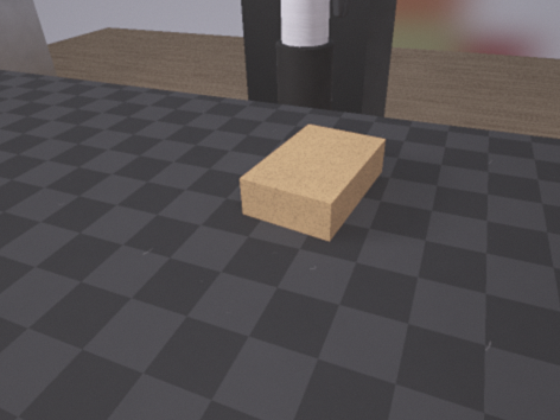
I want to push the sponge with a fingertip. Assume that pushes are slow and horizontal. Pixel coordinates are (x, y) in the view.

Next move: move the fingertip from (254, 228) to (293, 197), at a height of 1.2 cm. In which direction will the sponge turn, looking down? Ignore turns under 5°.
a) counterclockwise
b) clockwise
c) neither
c
